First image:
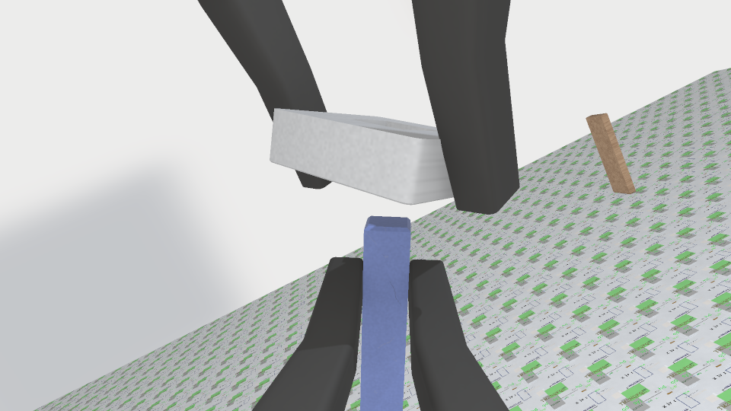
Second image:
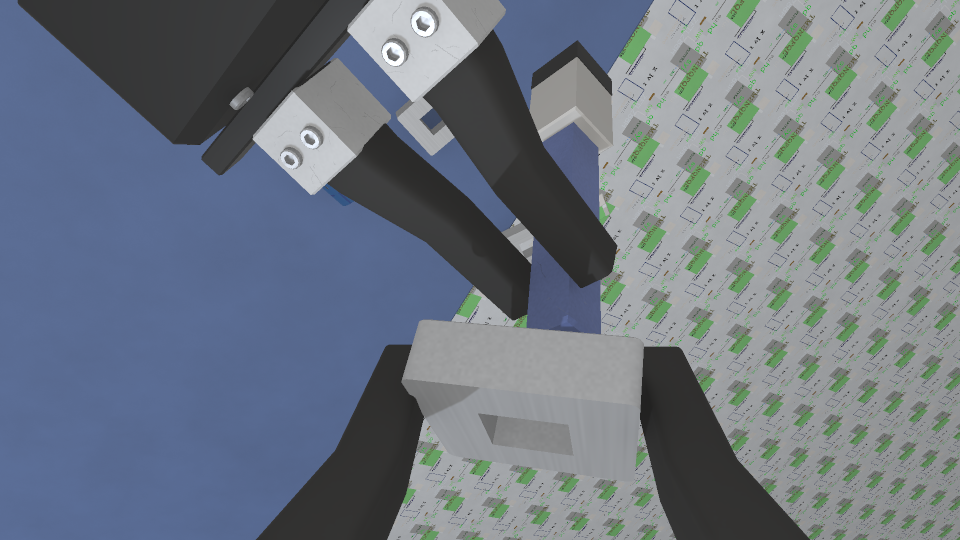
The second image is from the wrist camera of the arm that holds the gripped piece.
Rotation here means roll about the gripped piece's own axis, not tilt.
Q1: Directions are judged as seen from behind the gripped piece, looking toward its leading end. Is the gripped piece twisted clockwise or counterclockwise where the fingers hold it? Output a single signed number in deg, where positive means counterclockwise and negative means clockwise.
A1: +6.4
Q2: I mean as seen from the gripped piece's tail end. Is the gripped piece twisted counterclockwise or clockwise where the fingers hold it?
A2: counterclockwise
